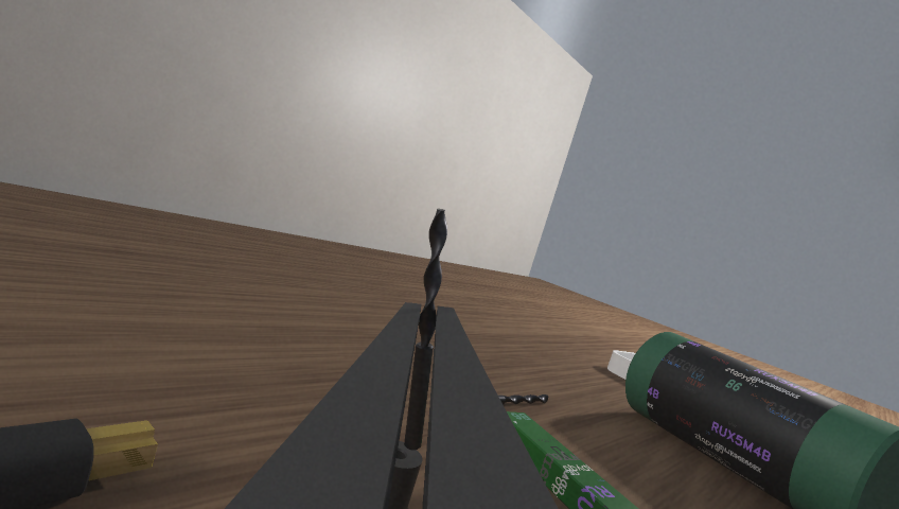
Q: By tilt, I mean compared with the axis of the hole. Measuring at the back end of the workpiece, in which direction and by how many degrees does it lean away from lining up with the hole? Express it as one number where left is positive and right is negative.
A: +10°
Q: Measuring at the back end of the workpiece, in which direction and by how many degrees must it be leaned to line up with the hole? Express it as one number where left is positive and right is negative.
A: -10°
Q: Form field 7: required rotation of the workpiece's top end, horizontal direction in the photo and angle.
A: Right, 10°
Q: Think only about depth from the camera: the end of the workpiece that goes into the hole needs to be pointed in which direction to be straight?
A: Toward the camera
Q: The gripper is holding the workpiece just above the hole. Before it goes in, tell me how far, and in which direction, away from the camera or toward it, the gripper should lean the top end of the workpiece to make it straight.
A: 5 degrees, away from the camera
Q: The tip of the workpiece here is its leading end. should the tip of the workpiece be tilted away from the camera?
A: no
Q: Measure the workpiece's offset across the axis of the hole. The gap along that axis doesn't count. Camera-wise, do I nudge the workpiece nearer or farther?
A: farther
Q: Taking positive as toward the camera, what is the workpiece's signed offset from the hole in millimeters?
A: +1.0 mm
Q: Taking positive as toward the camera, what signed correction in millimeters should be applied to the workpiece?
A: -1.0 mm
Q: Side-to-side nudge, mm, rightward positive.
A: -3.6 mm
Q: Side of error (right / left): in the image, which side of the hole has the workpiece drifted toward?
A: Right
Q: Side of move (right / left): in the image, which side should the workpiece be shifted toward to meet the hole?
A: Left
